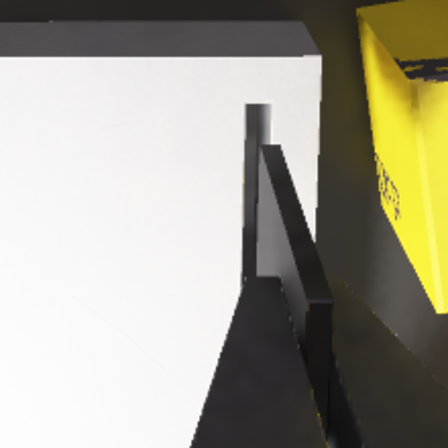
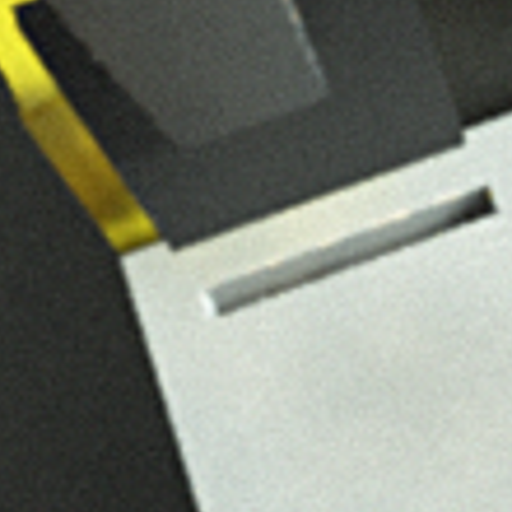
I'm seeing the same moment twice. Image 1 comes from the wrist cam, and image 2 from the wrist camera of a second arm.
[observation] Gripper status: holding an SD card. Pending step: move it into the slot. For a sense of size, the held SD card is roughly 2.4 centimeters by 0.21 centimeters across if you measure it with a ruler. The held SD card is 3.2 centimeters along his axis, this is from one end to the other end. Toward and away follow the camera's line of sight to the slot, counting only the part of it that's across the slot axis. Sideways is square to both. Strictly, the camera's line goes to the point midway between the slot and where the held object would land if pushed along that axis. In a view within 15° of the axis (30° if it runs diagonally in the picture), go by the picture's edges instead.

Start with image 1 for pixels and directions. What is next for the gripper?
It's lined up and straight, so slide it straight in.
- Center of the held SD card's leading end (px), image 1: (266, 250)
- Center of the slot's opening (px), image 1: (256, 206)
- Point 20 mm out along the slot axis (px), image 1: (280, 294)
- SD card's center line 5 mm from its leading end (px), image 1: (272, 274)
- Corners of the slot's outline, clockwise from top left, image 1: (245, 103), (272, 102), (266, 305), (241, 305)
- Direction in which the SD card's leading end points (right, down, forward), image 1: [0.01, -0.23, 0.97]
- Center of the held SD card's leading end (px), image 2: (317, 189)
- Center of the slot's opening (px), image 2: (350, 250)
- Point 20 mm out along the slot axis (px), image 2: (289, 129)
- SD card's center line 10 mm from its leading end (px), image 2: (284, 125)
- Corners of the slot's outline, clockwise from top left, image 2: (201, 288), (486, 183), (497, 212), (211, 318)
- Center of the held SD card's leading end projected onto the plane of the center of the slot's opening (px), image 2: (350, 253)
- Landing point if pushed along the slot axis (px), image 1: (254, 205)
